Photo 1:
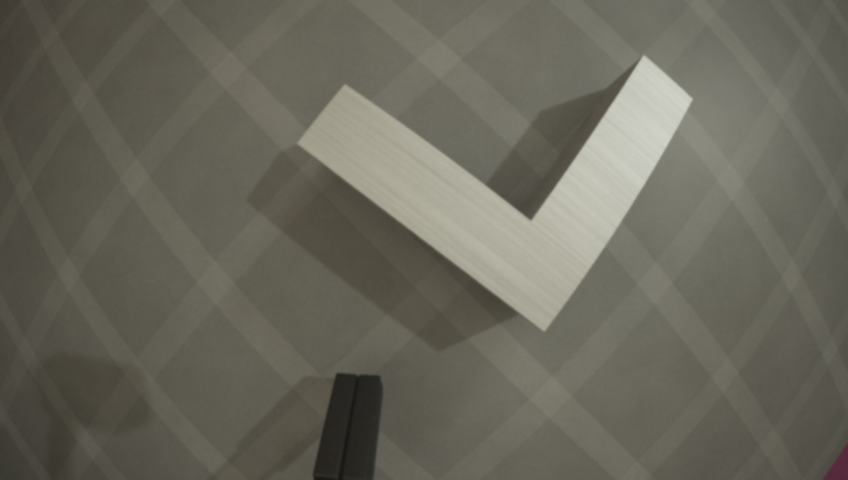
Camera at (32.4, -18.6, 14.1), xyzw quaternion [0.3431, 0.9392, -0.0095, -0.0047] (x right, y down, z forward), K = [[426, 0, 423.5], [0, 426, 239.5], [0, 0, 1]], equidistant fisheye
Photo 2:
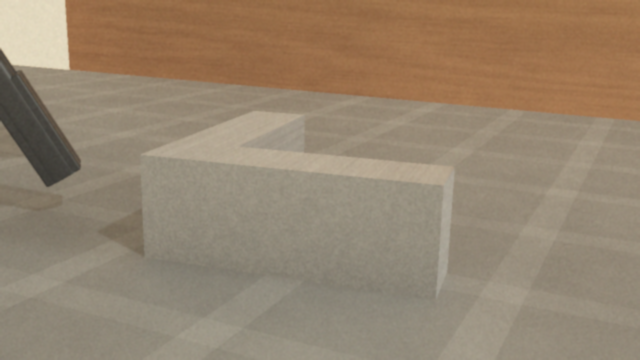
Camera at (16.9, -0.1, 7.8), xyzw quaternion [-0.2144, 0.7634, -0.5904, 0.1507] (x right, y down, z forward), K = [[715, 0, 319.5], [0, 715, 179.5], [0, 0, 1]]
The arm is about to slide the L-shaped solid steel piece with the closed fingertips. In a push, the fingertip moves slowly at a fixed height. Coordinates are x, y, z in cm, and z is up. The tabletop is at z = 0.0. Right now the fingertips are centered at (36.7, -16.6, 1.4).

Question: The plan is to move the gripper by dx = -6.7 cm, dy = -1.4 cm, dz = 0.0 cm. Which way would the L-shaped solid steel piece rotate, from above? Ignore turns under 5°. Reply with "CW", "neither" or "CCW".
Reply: neither
